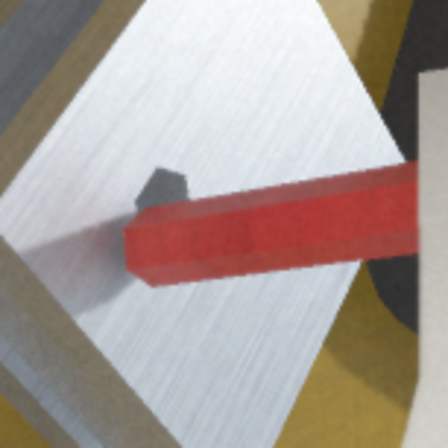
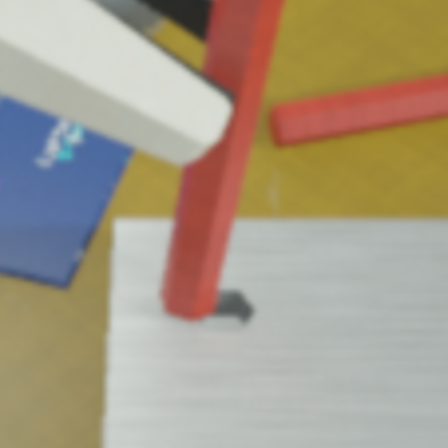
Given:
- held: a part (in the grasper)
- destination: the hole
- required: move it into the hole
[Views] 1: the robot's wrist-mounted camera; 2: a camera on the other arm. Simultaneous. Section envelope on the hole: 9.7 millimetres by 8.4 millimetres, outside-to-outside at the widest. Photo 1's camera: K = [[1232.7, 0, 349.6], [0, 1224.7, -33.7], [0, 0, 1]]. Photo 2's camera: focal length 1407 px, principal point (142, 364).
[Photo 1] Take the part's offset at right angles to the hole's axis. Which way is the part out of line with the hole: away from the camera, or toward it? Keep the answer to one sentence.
It is out of line toward the camera.
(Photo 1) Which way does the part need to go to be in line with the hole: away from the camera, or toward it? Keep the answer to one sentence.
It needs to go away from the camera.
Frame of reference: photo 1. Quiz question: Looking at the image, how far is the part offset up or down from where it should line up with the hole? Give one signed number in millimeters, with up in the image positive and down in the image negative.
-4.4 mm
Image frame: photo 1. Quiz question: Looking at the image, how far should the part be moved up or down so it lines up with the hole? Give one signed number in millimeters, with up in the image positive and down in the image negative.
+4.4 mm
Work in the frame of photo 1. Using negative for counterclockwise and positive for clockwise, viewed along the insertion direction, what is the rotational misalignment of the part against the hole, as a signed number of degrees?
+18.6°
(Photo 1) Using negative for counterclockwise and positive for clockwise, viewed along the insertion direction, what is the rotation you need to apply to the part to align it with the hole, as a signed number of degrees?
-18.6°
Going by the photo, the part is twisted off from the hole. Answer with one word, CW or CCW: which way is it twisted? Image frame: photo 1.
CW
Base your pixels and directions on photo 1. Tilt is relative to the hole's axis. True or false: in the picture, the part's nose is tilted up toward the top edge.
False
